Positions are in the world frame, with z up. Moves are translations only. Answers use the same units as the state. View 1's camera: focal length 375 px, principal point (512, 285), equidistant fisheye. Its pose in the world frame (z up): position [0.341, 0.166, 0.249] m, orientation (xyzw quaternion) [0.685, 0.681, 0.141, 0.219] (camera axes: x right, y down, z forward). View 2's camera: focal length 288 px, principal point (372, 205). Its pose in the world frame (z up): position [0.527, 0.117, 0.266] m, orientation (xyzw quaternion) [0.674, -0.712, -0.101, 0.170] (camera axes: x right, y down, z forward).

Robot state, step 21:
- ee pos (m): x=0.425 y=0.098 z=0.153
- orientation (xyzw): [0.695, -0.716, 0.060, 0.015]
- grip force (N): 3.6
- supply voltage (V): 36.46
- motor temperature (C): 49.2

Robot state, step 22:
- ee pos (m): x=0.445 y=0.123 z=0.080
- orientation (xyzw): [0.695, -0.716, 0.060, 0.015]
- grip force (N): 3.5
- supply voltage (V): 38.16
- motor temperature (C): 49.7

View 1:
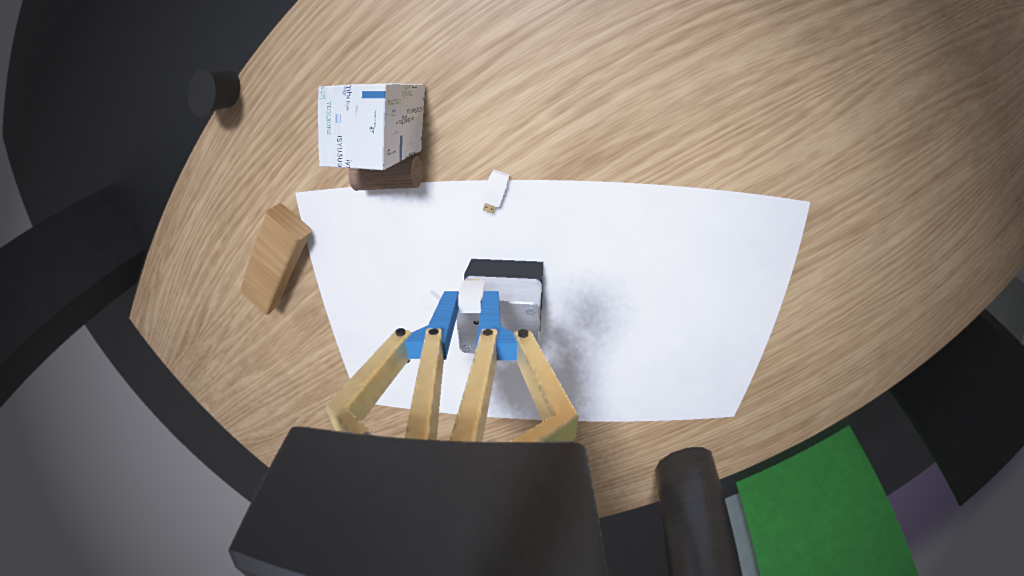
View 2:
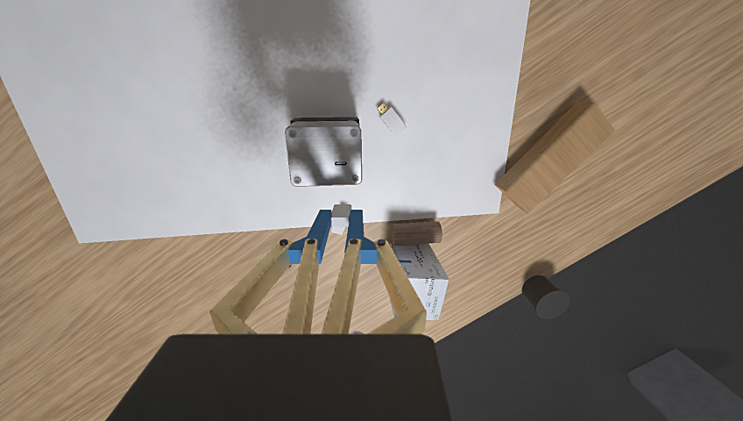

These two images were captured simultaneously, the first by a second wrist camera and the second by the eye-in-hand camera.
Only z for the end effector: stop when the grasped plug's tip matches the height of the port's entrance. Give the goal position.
x=0.445 y=0.123 z=0.077
